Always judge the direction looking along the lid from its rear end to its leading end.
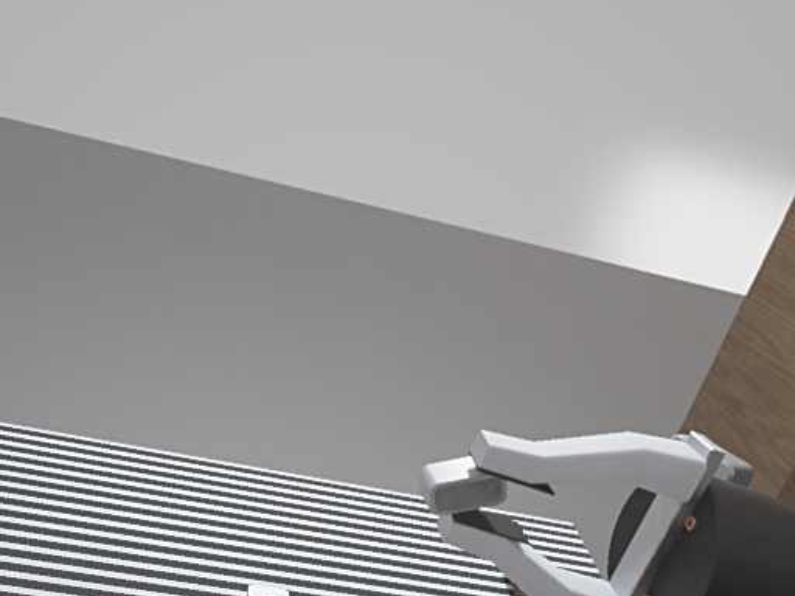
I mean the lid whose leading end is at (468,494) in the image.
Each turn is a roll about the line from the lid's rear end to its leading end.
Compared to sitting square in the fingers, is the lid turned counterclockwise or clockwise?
Clockwise

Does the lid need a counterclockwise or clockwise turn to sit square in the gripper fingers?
Counterclockwise
